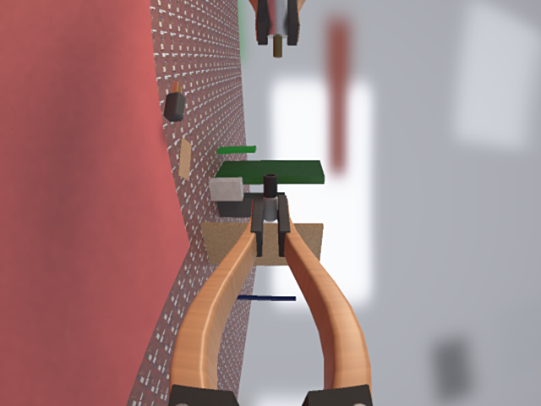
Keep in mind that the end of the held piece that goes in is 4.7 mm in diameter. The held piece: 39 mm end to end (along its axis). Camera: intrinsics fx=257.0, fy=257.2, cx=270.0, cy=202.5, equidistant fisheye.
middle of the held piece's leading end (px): (277, 57)
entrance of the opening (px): (270, 175)
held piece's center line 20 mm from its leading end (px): (277, 22)
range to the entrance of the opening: 14.7 cm
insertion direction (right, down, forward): [0.00, 0.94, 0.34]
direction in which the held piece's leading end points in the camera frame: [0.00, 0.93, 0.36]
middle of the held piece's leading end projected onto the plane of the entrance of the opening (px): (277, 178)
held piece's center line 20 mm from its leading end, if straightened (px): (277, 22)

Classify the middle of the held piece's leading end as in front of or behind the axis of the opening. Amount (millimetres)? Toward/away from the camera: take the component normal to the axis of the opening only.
Hard to tell from this view: somewhere between 14 mm in front and 3 mm in front. A closer look or another angle would help.

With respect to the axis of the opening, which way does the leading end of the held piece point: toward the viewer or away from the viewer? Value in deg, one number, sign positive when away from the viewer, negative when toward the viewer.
+1
